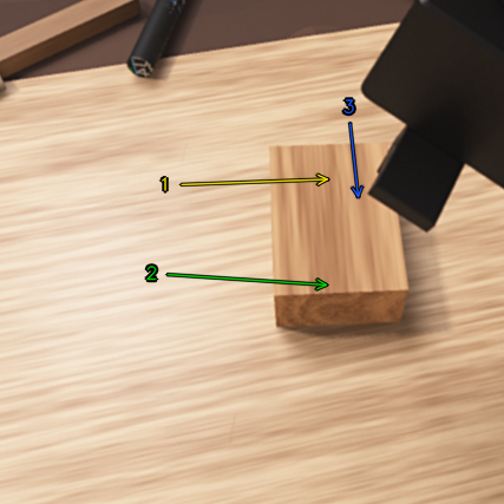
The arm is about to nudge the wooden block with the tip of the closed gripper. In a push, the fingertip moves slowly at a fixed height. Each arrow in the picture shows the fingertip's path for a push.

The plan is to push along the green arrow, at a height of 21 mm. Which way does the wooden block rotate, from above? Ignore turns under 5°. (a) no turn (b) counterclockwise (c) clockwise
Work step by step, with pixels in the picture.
The push goes from (167, 274) to (326, 284).
In the picture, it goes mostly right.
The center of mass is at (333, 232). Projected to the push's height, it's at (333, 226).
The push's line passes below the center of mass.
Pushing right, below the center of mass, turns it counterclockwise.
Answer: b
